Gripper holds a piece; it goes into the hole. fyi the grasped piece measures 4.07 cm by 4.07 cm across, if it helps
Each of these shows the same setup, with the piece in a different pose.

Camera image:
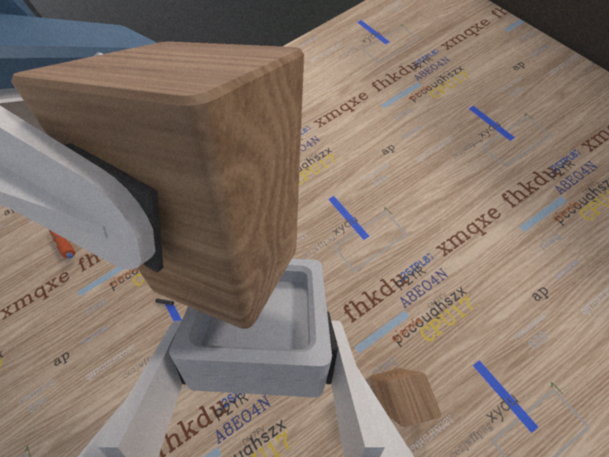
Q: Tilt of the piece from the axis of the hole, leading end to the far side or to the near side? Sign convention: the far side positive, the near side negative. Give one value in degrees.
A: 8

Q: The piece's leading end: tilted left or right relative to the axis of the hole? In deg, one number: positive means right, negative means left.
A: 2

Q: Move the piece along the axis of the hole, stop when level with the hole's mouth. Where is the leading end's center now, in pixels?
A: [233, 295]

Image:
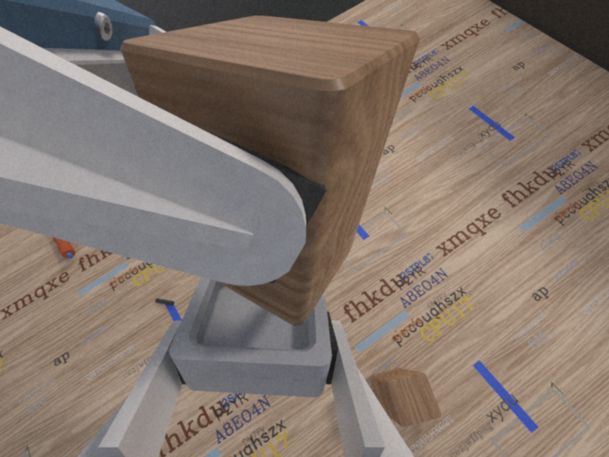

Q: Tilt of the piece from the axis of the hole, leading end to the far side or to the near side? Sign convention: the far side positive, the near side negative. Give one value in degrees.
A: 10

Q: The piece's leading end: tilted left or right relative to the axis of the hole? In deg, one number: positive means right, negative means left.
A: 0

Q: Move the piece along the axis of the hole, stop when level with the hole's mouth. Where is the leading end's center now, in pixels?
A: [279, 294]

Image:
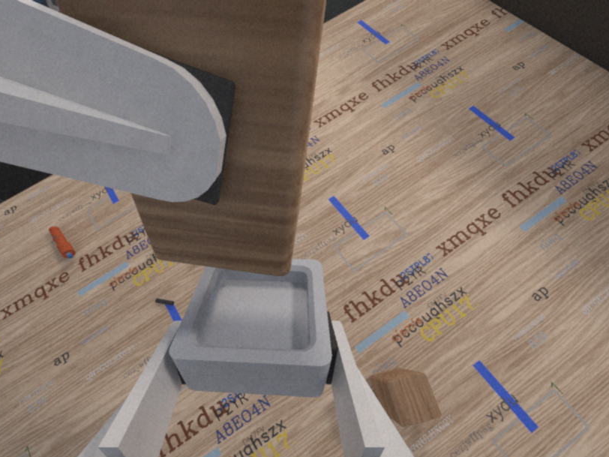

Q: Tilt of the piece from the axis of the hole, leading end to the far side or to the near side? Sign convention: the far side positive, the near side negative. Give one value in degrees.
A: 4

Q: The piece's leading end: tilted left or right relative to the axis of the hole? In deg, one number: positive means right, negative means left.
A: -3

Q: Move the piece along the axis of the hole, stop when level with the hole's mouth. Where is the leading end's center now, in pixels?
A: [245, 289]

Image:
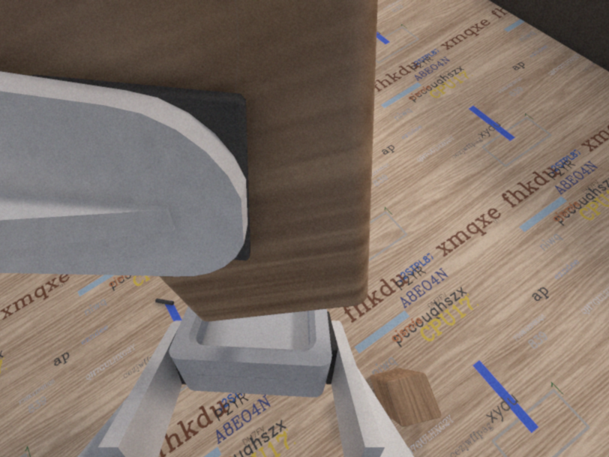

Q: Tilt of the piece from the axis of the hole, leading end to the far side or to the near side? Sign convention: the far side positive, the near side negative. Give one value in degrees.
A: 8

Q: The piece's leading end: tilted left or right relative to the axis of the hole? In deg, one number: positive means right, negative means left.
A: 14

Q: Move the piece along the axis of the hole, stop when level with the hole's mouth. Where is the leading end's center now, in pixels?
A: [280, 324]

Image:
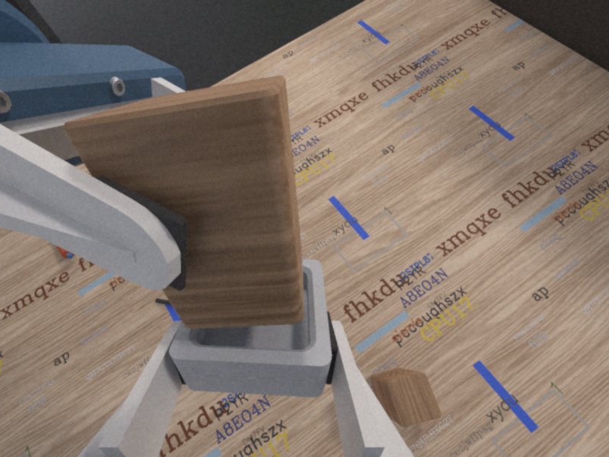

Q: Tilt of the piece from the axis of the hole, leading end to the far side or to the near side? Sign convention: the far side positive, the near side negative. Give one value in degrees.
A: -2

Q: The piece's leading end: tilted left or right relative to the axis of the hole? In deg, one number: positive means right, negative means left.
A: 7

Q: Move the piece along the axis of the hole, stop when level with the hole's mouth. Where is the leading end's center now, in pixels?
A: [252, 299]

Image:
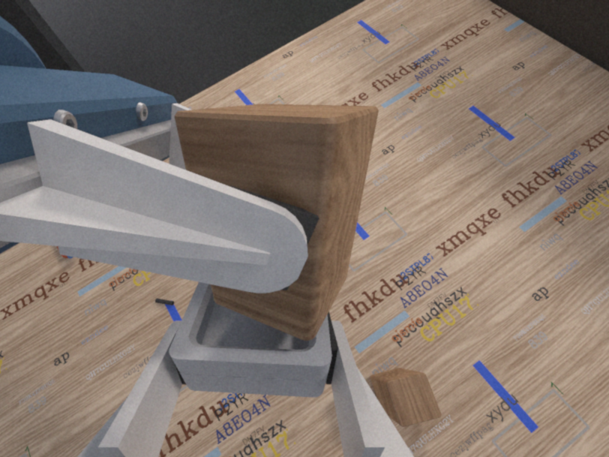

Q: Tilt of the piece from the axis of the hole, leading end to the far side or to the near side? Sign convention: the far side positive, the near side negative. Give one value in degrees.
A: -5

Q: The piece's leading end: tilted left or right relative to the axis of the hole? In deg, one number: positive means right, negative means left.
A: 0

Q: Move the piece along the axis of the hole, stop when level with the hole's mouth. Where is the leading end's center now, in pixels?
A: [284, 296]
